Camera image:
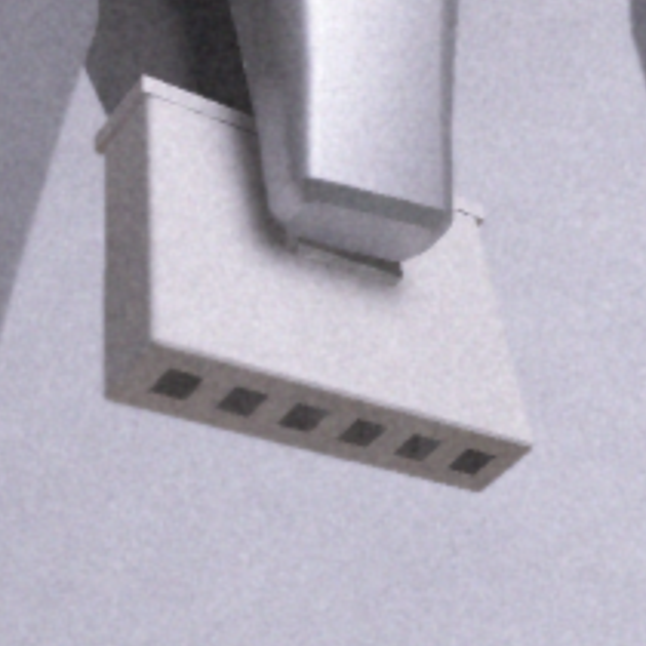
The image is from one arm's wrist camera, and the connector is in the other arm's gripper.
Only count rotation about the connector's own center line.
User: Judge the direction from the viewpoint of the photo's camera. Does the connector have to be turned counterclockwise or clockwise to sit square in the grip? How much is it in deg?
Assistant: 6° counterclockwise
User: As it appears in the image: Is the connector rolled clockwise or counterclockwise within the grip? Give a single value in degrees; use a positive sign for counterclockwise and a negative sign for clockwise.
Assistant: -6
